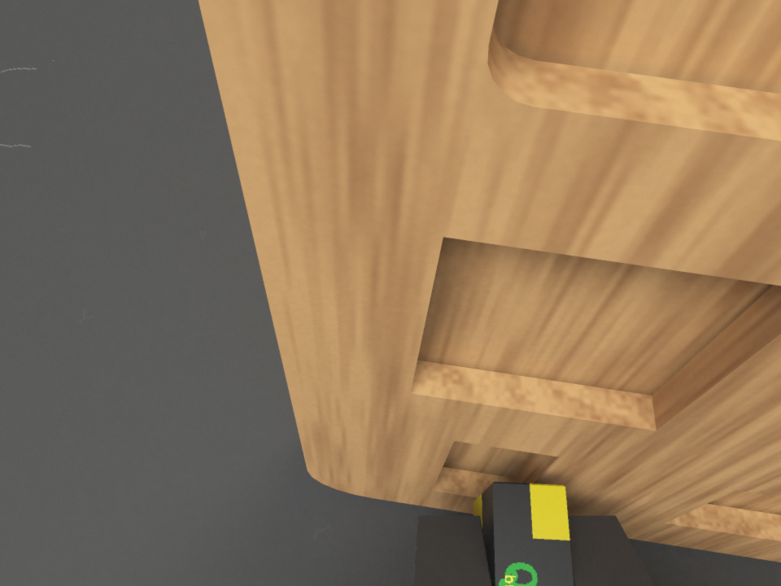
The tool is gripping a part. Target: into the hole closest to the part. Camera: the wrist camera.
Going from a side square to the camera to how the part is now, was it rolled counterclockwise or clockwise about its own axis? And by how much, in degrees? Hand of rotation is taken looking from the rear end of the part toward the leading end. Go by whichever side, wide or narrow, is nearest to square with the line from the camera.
11° clockwise

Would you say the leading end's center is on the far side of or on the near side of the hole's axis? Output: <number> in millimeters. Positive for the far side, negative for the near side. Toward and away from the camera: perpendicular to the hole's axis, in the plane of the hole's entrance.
1.9

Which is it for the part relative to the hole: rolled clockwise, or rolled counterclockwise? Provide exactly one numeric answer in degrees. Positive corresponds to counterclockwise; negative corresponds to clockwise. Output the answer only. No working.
3

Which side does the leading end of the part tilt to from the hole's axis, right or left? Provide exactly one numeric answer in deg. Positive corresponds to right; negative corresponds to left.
-4

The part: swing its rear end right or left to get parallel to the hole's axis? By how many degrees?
4° left

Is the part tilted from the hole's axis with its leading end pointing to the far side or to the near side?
near side

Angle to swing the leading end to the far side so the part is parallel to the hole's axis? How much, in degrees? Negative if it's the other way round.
8
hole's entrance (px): (487, 475)
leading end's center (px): (514, 493)
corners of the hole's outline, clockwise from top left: (454, 440), (559, 457), (513, 503), (431, 490)
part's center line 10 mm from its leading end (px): (517, 564)
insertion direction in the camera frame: [0.14, -0.82, 0.55]
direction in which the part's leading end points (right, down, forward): [0.05, -0.89, 0.45]
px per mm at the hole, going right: 6.4
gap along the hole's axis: 1.9 mm
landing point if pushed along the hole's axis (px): (514, 482)
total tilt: 9°
